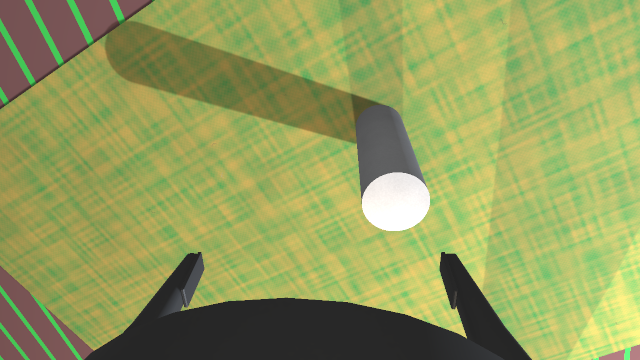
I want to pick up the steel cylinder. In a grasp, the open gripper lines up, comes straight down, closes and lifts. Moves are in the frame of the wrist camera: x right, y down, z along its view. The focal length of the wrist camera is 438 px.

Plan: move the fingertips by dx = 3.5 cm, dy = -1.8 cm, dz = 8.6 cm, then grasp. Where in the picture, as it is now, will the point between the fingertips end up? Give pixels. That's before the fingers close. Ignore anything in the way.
[393, 190]

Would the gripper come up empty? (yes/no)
no

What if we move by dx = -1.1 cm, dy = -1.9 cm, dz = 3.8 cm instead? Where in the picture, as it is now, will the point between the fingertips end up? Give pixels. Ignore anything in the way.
[289, 188]
